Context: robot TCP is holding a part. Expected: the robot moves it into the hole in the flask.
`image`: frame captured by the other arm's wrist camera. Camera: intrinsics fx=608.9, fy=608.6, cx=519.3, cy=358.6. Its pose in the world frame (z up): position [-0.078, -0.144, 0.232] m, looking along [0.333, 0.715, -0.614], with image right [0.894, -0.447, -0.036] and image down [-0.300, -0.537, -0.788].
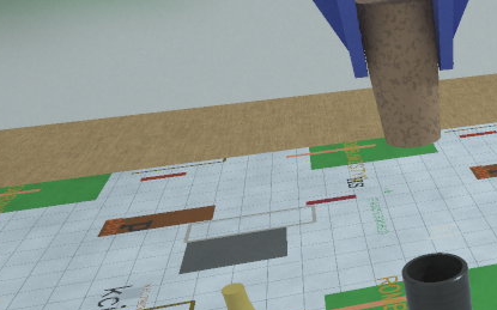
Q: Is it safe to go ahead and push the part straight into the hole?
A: No. Shift the part 1.1 mm right and 3.2 mm away from the camera. Then slide it straight in.
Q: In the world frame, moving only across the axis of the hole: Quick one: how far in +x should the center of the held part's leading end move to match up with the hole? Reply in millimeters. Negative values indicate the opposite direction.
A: 2.0
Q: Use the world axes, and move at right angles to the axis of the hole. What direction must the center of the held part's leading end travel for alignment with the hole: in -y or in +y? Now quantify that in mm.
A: +y, 2.8 mm
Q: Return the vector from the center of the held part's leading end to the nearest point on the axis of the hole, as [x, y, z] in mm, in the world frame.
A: [2.0, 2.8, 0.0]
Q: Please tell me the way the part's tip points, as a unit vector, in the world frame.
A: [0.00, 0.00, -1.00]
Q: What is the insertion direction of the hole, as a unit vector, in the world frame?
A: [0.00, 0.00, -1.00]
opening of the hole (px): (434,268)
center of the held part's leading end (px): (413,138)
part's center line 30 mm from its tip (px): (398,36)
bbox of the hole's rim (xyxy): [406, 254, 462, 282]
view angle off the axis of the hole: 61 degrees
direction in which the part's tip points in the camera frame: [0.04, 0.79, 0.61]
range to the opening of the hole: 23.7 cm
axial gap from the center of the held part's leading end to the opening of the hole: 50.1 mm
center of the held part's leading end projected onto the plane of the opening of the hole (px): (432,272)
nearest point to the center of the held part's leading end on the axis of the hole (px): (416,134)
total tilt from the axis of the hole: 0 degrees
